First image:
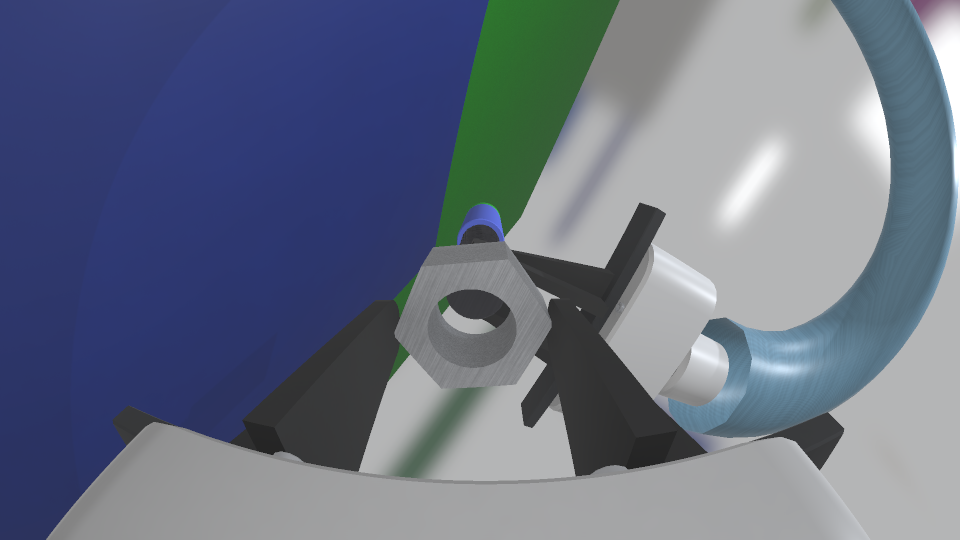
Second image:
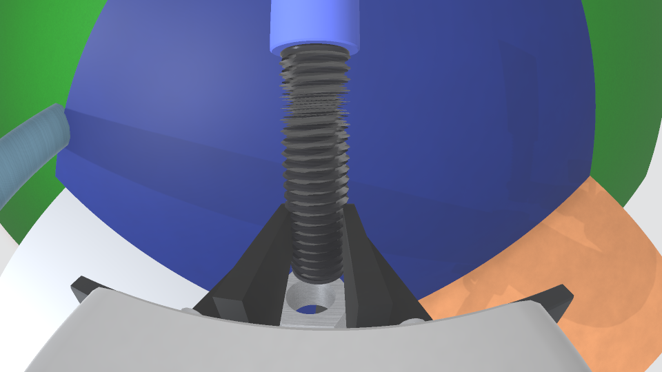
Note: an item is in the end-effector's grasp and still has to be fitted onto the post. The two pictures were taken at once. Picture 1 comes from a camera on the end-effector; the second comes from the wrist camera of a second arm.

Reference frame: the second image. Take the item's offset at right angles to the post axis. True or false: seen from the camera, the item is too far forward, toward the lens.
False

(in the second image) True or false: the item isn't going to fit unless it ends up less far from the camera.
True

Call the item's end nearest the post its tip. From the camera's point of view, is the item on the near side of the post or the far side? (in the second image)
The far side.

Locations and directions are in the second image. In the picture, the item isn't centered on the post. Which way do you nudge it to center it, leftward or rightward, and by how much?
Rightward, 4.3 mm

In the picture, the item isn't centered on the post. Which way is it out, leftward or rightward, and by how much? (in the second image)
Leftward, 4.3 mm
